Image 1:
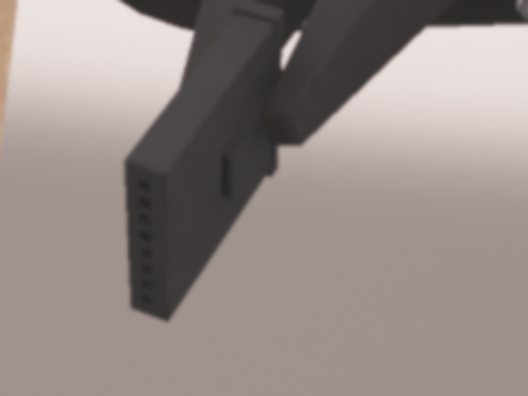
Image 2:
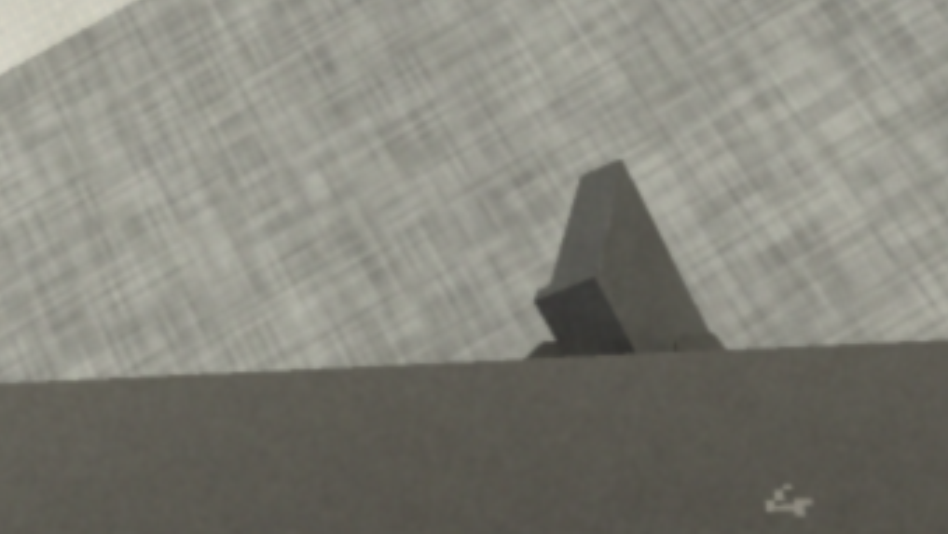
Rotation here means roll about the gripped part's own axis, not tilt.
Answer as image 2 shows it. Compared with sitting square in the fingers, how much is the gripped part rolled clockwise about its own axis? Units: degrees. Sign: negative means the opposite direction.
-20.6
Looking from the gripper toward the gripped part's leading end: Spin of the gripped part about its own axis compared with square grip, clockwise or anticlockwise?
anticlockwise
